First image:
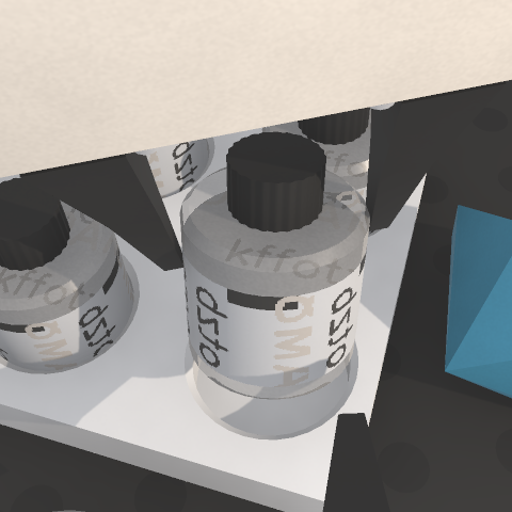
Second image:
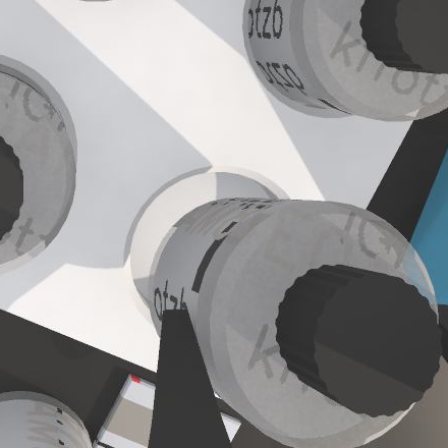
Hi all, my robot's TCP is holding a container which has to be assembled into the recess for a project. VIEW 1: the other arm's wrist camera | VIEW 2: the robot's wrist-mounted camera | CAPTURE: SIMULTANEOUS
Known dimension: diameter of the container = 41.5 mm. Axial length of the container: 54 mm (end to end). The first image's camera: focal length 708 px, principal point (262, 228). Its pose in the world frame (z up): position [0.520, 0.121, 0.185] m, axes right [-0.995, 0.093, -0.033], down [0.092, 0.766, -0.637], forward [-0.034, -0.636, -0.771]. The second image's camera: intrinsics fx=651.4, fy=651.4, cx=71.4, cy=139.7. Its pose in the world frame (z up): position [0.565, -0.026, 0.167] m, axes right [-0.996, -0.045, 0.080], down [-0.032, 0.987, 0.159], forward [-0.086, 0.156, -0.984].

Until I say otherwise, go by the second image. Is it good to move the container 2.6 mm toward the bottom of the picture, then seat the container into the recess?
No. That move goes the wrong way. Tilt the container's tail end 4° left and 13° toward the bottom of the picture, pivoting on its leading end. Shift the container 2.6 mm toward the top of the picture. Then push it straight in.
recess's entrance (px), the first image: (271, 356)
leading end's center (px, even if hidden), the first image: (271, 339)
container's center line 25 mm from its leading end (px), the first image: (273, 263)
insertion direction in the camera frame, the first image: [0.03, 0.64, 0.77]
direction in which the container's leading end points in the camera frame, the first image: [-0.01, 0.80, 0.60]
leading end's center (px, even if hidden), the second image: (233, 288)
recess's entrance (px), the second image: (216, 258)
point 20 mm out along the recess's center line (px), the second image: (244, 289)
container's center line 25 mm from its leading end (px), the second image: (285, 308)
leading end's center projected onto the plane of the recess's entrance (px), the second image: (216, 268)
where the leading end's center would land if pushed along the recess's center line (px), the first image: (272, 365)
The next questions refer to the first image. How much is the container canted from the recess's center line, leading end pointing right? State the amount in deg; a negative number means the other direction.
-3
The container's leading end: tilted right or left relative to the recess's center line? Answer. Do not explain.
left
